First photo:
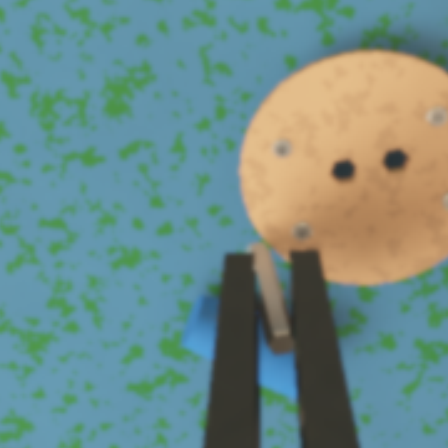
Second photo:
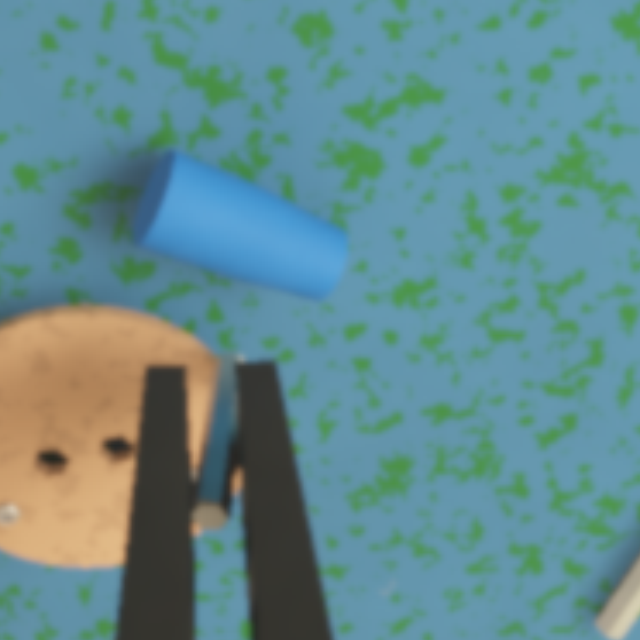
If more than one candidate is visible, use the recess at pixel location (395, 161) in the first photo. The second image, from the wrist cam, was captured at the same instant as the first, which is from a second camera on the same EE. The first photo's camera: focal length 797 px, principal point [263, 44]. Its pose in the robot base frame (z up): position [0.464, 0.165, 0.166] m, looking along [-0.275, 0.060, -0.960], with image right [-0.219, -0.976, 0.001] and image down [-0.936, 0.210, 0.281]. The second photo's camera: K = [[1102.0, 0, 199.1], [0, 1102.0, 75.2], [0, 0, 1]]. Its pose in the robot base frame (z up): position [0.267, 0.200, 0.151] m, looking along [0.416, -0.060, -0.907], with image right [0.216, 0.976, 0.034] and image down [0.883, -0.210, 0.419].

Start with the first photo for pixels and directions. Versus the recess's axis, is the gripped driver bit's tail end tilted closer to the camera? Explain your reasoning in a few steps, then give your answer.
Tip at [256, 252]
30 mm back along its center line: [281, 343]
If it were straight, that would be at [255, 343]
The difference has a component of 5.1 px farther from the camera
At about 4.87 px/mm, that's 5.1 / 4.87 = 1.0 mm
Its tail end leans asin(1.0 / 30) = 2° that way, so its tip points closer to the camera
Final answer: no

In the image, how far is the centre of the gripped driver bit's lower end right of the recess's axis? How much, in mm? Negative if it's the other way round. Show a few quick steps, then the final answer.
Tip at [256, 252], recess at [395, 161]
Gap along the axis ≈ 1.6 mm
Pushed straight in, it lands at [256, 248]
Its miss has a component of 150.9 px left
Scale that way ≈ 4.78 px/mm
Offset = 150.9 / 4.78 = 31.6 mm
Final answer: -31.6

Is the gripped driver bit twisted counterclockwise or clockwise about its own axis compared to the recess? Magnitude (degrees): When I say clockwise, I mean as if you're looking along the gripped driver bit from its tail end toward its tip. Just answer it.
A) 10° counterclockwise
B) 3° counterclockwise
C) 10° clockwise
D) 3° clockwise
C

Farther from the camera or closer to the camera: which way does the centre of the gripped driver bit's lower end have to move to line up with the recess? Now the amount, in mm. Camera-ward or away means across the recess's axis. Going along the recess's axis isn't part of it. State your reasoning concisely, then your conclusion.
The first photo: tip at [256, 252], recess at [395, 161]
The second photo: tip at [231, 364], recess at [51, 462]
Let g be the gap along the axis, d the offset away from the first photo's camera, and s the offset to the right in the first photo
s ≈ -31.6 mm
In the first photo it looks 8.2 mm out along the axis: 0.44 g + 0.88 d + 0.19 s = 8.2
In the second photo it looks -16.2 mm out along the axis: 0.7 g - 0.68 d + 0.22 s = -16.2
Solving: g = 1.7 mm, d = 15.3 mm
Final answer: closer, 15.3 mm
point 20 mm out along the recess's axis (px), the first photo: [413, 207]
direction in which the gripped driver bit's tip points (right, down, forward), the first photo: [-0.15, -0.29, 0.95]
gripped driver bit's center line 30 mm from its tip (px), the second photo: [210, 515]
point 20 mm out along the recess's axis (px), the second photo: [39, 564]
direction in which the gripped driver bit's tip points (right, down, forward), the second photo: [0.12, -0.41, 0.91]
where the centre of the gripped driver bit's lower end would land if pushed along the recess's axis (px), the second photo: [230, 358]
